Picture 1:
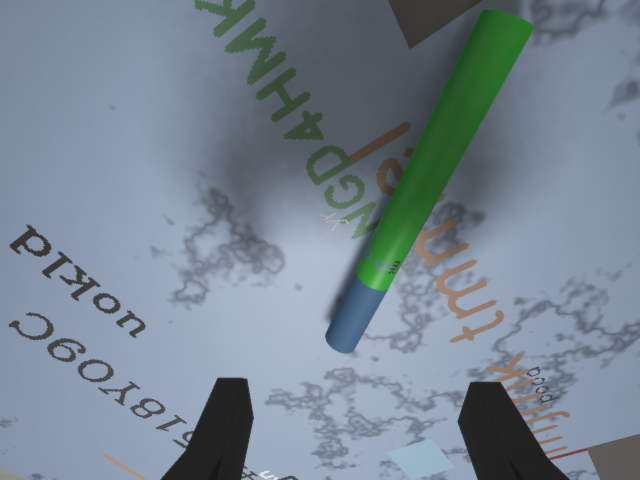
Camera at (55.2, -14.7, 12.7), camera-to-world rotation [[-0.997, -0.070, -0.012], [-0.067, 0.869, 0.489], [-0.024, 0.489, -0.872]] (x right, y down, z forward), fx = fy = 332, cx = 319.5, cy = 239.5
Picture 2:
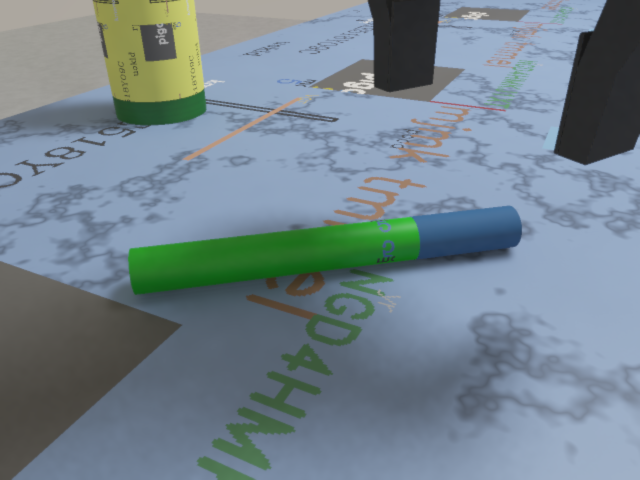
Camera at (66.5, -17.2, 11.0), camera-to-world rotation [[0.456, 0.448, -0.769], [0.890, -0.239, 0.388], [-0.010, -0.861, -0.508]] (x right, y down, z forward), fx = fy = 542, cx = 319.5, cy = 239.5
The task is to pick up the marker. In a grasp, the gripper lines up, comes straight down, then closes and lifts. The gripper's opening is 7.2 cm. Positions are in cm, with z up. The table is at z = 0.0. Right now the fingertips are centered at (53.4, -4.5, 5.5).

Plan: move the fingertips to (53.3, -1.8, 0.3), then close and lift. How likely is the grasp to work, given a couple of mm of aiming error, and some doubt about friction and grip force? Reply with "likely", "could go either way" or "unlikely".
could go either way

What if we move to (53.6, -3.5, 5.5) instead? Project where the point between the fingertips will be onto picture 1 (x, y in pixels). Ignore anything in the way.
(346, 418)

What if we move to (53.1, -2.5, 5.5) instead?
(358, 435)

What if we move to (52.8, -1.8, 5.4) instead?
(362, 442)

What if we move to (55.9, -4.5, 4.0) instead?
(287, 358)

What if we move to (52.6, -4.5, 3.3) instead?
(373, 351)

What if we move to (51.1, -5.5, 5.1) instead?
(427, 375)

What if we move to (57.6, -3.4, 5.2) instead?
(237, 403)

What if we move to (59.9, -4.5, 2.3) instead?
(198, 320)
